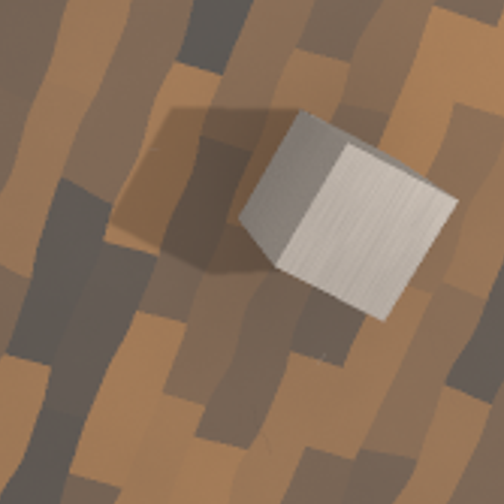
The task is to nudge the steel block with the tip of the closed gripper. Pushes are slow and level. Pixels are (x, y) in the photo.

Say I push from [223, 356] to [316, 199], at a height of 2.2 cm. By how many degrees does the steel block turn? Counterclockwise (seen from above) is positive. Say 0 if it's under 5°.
-29
